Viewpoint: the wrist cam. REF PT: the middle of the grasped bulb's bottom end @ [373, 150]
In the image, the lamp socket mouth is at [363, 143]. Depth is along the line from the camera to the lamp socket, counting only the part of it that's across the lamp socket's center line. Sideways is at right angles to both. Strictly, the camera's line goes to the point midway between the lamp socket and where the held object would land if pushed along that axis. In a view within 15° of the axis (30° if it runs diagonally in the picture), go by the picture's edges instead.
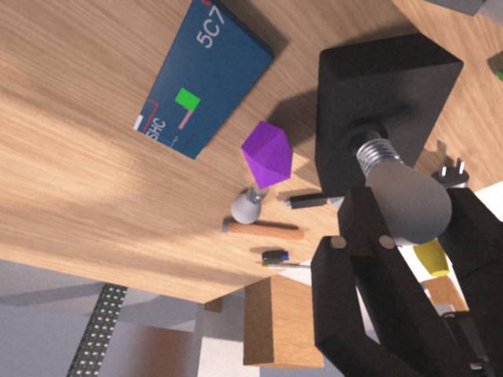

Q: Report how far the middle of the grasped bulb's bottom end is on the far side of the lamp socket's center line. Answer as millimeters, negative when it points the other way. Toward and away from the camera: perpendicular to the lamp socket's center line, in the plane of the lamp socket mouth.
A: -6.2
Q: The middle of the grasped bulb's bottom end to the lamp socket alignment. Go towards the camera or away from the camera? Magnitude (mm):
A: 6.2 mm away
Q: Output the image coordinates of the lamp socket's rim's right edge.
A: [380, 135]
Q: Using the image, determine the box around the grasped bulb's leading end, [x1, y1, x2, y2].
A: [357, 138, 389, 162]
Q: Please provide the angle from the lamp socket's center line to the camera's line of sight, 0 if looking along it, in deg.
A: 44
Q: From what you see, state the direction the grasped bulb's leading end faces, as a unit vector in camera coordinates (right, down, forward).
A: [0.01, -0.76, 0.65]
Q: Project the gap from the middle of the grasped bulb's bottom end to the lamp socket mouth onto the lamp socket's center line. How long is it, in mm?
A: 14.3 mm
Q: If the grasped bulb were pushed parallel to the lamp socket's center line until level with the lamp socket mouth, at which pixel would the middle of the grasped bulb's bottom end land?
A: [365, 134]
